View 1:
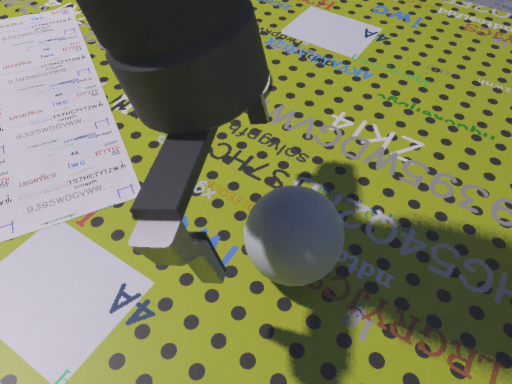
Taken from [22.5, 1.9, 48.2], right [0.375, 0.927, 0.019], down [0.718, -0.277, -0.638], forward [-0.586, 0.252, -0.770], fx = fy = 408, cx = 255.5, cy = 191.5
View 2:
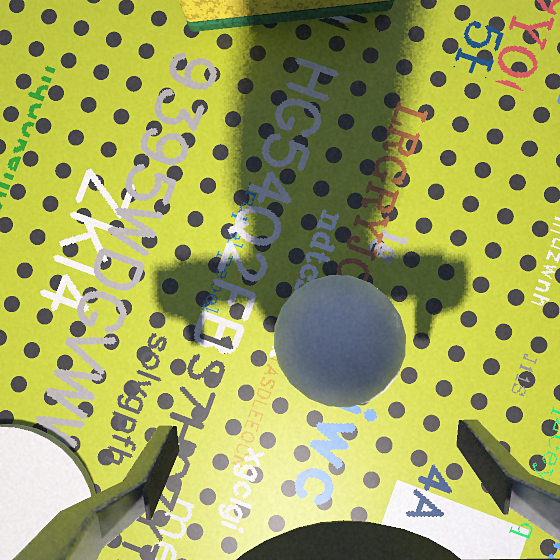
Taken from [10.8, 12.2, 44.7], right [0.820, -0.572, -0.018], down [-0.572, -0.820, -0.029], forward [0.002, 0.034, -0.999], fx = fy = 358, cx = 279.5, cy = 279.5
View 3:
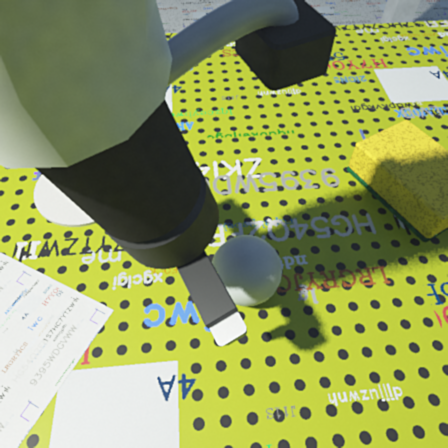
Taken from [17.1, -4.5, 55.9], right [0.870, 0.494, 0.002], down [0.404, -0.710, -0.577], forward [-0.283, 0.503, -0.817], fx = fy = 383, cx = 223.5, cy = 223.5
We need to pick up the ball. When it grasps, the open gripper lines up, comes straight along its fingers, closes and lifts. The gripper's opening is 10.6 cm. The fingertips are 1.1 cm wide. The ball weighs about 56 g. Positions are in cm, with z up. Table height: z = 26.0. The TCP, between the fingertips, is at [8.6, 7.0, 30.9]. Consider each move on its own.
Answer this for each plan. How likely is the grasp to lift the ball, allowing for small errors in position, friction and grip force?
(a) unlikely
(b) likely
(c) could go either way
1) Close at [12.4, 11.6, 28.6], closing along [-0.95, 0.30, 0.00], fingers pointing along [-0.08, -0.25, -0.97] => a
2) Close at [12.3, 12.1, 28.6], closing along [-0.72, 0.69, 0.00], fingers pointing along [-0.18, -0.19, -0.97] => a
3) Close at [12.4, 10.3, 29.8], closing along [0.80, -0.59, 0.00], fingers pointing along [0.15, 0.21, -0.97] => c
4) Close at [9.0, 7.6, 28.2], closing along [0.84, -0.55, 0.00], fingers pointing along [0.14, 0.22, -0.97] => a
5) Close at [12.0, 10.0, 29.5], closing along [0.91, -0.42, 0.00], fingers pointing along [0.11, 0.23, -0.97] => b
